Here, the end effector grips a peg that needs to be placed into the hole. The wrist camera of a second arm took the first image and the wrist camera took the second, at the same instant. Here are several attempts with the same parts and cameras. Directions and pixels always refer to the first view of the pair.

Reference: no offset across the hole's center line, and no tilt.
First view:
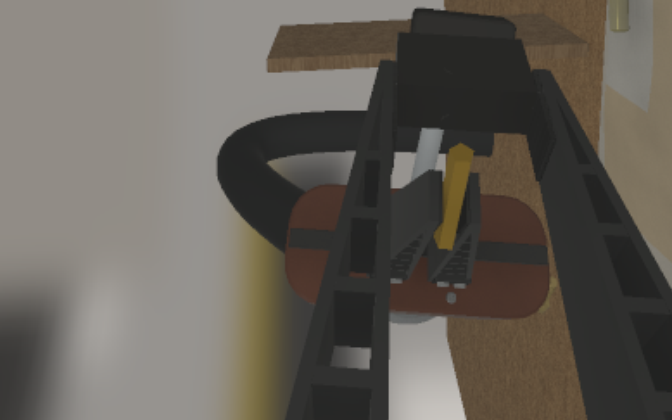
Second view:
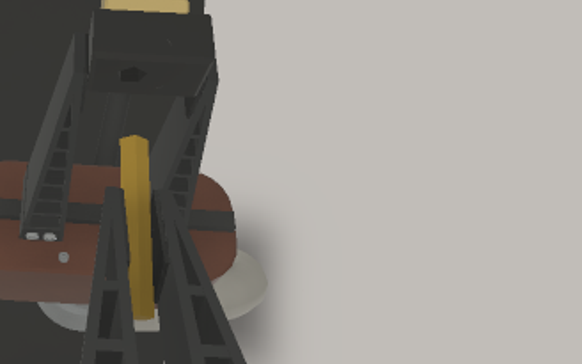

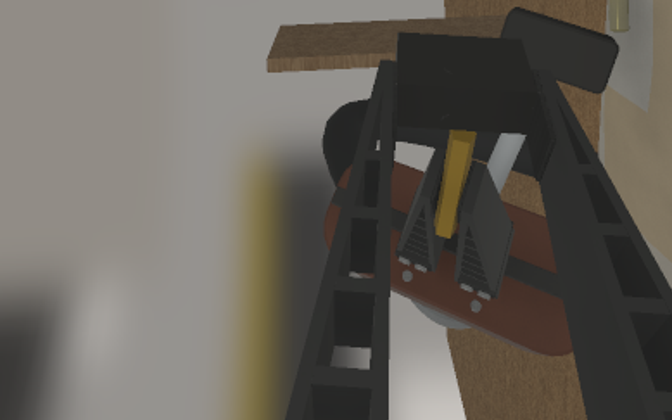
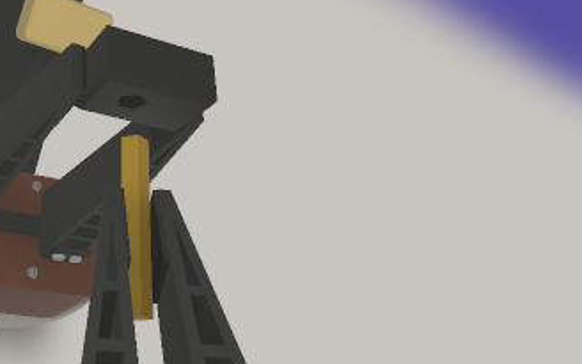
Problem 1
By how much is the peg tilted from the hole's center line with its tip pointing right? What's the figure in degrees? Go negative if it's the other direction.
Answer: 0
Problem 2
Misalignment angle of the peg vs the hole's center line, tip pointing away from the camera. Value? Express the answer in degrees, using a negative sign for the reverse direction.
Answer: 1
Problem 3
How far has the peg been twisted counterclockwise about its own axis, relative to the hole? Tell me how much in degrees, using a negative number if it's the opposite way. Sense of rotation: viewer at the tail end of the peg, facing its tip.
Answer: 13
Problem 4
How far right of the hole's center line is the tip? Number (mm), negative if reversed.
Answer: -0.8
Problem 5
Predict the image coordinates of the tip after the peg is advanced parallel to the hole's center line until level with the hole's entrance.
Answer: [468, 106]
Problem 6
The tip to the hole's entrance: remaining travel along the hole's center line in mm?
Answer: 10.6 mm
